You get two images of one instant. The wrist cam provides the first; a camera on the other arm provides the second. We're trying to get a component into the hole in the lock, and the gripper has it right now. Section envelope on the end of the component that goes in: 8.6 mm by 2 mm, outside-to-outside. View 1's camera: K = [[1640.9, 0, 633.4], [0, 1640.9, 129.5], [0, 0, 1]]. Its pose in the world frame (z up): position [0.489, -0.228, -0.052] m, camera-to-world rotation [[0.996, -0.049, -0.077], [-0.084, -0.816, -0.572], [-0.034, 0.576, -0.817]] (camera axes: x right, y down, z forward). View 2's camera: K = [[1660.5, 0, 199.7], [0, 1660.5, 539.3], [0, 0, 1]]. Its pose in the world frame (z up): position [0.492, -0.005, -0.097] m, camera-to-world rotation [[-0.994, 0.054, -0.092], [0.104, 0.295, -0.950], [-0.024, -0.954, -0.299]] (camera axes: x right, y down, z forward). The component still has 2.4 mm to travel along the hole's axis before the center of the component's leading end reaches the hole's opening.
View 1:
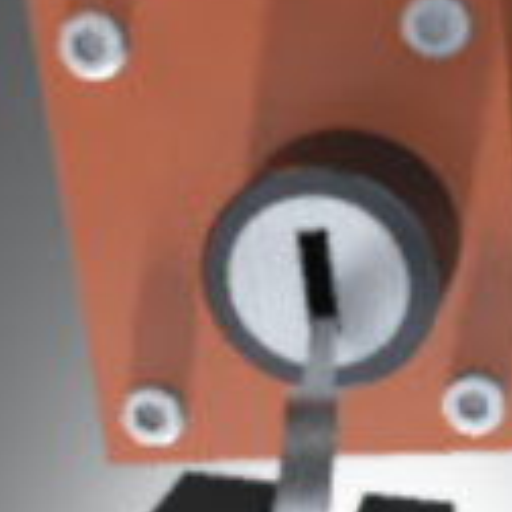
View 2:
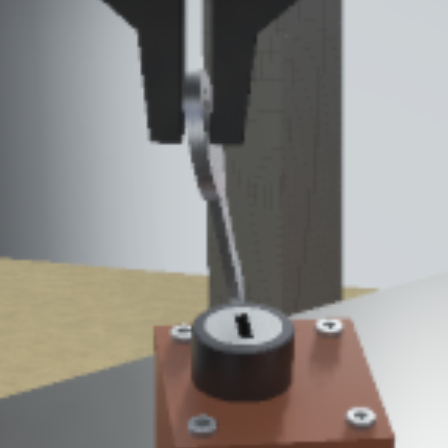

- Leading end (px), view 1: (322, 355)
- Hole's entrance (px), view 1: (318, 282)
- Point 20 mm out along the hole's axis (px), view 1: (247, 389)
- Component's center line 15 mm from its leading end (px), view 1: (314, 437)
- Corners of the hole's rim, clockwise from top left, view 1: (295, 229), (328, 227), (341, 334), (309, 335)
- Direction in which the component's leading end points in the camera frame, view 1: [-0.15, -0.26, 0.96]
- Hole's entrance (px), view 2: (243, 326)
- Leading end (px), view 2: (239, 301)
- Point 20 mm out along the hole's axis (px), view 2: (246, 228)
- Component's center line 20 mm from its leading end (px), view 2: (219, 206)
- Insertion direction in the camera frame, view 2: [-0.01, 0.81, 0.59]
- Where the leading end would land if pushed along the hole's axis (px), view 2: (238, 312)
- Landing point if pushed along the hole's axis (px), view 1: (329, 343)
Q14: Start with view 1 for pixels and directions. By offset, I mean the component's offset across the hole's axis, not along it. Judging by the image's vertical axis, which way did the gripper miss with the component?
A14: Down
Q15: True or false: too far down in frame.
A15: True
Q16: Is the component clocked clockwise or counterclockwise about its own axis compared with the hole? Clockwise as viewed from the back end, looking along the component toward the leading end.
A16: Clockwise
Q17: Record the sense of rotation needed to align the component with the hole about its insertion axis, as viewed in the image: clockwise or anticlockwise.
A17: anticlockwise
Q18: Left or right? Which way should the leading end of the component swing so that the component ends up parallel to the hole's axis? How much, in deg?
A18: 12° right
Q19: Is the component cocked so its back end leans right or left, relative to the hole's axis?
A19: Right
